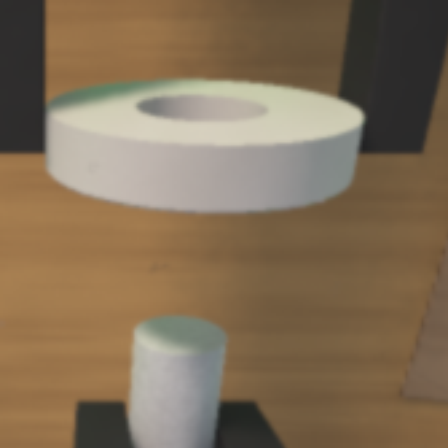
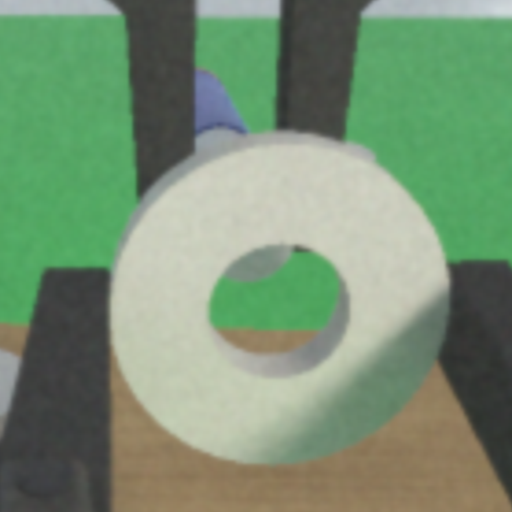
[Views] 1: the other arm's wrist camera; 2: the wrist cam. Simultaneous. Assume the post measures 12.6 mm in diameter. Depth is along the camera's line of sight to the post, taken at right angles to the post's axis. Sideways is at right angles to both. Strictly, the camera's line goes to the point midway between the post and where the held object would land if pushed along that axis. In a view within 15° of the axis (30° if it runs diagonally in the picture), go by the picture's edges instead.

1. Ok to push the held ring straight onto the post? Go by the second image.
Yes. It's lined up and straight, so push it straight on.
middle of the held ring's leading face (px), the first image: [195, 167]
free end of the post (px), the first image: [180, 334]
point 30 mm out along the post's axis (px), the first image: [201, 102]
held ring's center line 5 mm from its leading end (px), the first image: [199, 125]
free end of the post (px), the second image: [248, 236]
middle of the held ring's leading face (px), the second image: [270, 291]
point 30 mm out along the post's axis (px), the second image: [279, 314]
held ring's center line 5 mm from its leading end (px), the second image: [276, 306]
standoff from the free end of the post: 22.4 mm
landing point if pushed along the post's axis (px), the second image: [248, 236]
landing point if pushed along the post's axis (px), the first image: [180, 334]
